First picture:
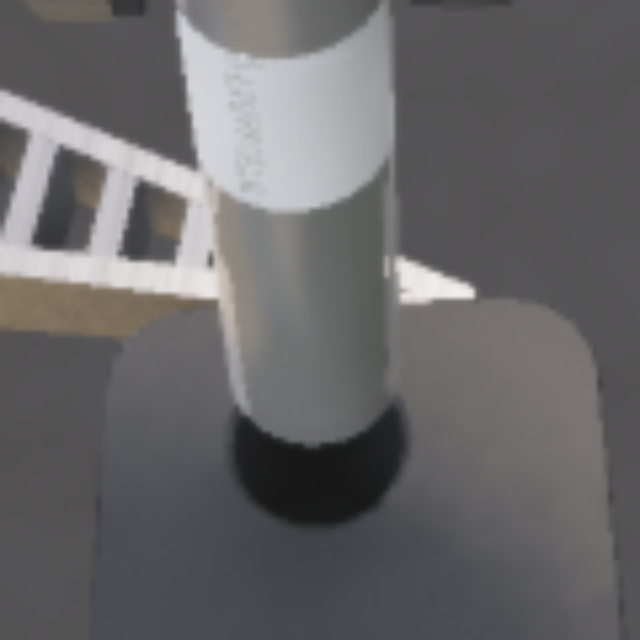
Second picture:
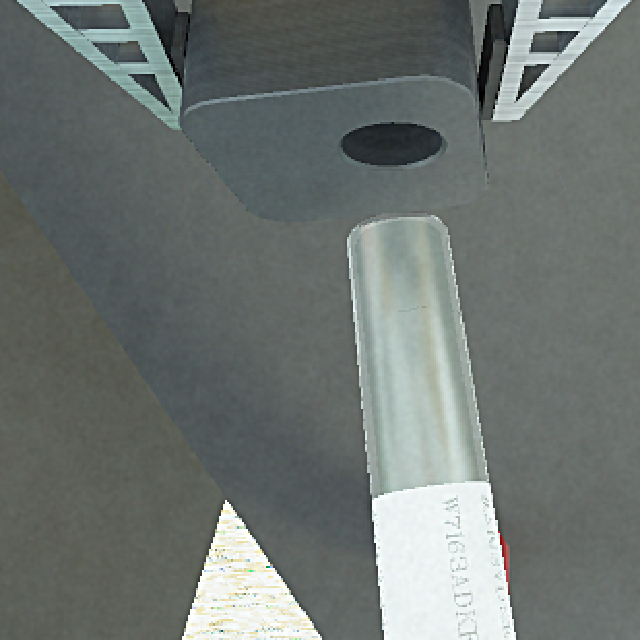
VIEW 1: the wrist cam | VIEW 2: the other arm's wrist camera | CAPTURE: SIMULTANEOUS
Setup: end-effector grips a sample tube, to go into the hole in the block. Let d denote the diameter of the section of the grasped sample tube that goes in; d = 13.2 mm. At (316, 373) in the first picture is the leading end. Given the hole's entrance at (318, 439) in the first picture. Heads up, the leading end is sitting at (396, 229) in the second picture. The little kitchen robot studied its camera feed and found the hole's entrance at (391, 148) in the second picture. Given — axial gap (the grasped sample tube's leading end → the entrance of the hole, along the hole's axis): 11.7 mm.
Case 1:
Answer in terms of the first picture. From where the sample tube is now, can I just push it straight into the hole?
Not yet. Tilt the sample tube's rear end 5° toward the viewer, pivoting on its leading end. Then guide it straight in.
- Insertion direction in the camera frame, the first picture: [0.00, 0.64, 0.77]
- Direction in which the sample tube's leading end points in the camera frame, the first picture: [0.01, 0.70, 0.71]
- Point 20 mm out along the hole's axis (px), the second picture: (397, 291)
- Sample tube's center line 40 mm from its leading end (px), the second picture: (442, 586)
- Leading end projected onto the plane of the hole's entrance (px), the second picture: (393, 149)
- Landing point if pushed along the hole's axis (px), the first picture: (322, 437)
